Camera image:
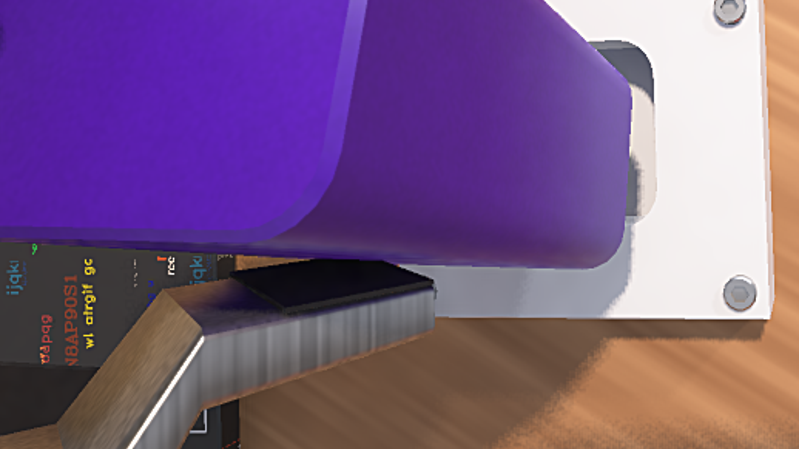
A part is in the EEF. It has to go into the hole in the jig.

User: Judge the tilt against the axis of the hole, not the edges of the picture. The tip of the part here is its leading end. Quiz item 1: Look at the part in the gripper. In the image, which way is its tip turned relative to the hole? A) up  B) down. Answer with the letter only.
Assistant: B
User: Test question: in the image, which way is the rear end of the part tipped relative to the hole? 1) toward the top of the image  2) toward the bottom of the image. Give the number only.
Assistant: 1
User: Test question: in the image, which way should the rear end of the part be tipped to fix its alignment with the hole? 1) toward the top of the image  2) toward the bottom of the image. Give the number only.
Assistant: 2
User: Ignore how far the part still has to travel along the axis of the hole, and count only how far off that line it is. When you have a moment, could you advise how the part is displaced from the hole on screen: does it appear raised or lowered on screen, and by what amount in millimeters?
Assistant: Lowered, 5 mm
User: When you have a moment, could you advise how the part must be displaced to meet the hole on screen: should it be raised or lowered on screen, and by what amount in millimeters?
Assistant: Raised, 5 mm
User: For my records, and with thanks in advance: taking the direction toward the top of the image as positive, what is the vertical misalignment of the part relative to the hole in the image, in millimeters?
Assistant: -5 mm
